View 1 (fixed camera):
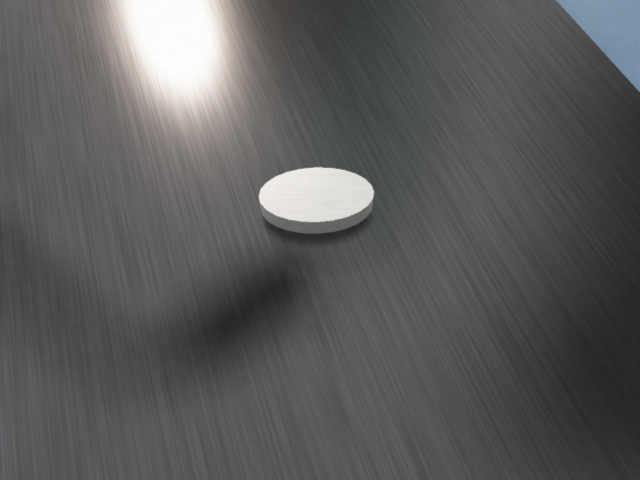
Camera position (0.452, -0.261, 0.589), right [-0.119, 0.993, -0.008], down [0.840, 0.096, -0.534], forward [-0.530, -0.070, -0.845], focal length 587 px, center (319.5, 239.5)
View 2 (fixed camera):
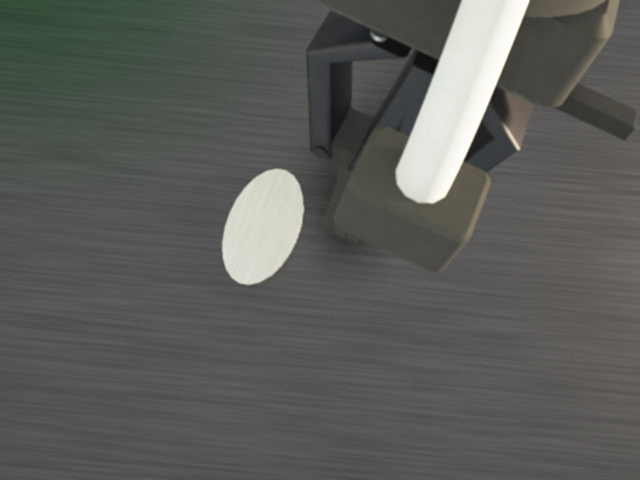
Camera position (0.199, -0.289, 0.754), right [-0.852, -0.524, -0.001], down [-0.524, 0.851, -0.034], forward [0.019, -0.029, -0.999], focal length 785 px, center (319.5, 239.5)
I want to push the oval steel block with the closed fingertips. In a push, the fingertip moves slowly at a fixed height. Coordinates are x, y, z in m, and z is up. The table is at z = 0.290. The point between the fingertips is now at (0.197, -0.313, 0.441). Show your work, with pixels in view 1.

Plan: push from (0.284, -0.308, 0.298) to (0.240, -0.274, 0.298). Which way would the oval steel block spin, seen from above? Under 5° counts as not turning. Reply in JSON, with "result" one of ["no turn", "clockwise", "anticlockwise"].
Center of mass: (316, 200)
Path: (278, 258) to (344, 202)
Looking along the push, its line passes 0.014 m right of the center of mass.
Pushing on the right turns it counterclockwise.
Answer: {"result": "anticlockwise"}
